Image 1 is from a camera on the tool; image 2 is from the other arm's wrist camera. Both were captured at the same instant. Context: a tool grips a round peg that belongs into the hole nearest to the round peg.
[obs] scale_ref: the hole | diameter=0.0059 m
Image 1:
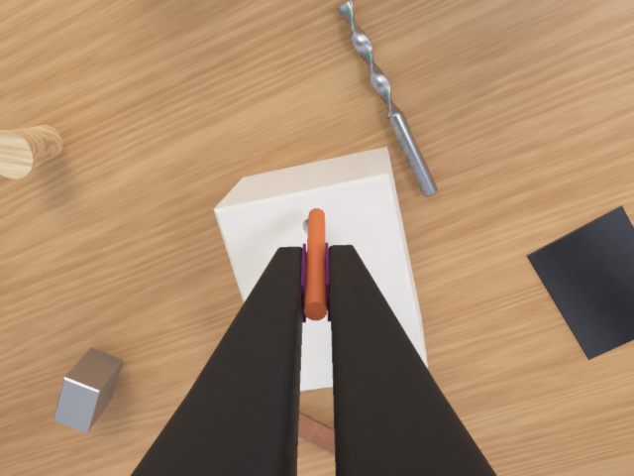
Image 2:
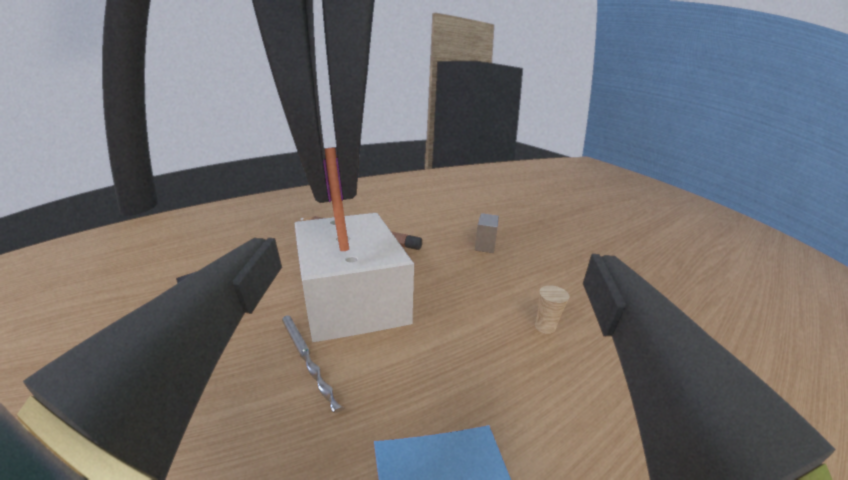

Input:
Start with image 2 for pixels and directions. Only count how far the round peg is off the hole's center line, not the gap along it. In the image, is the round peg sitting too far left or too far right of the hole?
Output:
Left
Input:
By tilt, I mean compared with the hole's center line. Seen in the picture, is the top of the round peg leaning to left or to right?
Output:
left
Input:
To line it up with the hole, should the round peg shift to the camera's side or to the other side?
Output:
the other side
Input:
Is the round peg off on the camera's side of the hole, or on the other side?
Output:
the camera's side
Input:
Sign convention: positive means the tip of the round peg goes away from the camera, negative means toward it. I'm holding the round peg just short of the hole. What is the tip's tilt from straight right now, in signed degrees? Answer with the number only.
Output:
-6
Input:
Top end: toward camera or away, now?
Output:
away
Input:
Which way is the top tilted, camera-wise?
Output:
Away from the camera.
